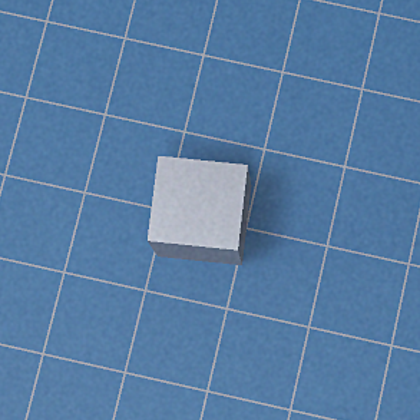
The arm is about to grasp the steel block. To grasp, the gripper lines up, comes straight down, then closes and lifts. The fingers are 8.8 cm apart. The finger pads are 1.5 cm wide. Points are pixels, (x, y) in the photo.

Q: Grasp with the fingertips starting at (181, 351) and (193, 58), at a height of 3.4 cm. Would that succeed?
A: No
